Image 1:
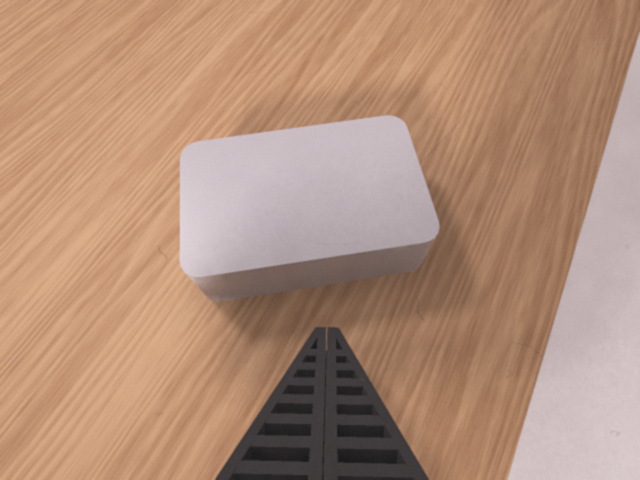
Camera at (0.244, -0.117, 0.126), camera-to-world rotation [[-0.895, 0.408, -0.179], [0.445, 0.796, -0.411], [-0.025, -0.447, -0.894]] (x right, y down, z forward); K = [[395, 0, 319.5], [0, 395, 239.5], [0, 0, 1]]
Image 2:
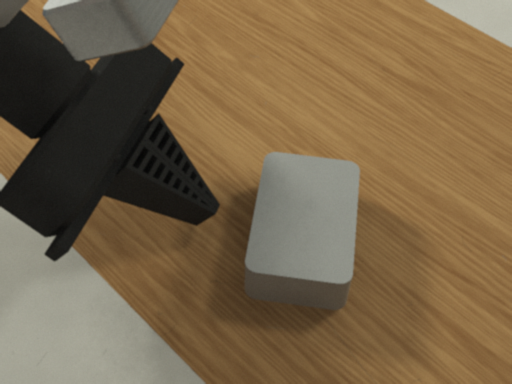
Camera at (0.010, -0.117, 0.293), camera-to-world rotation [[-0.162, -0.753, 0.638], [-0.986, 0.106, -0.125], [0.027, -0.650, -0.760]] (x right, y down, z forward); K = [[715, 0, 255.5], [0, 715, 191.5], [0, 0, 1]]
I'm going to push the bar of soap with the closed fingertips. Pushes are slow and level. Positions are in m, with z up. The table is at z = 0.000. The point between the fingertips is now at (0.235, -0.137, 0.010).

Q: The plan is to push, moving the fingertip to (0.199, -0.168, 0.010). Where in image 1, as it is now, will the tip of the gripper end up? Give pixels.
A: (379, 218)

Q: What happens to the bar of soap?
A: It slides, and turns counterclockwise by about 25° (seen from above).
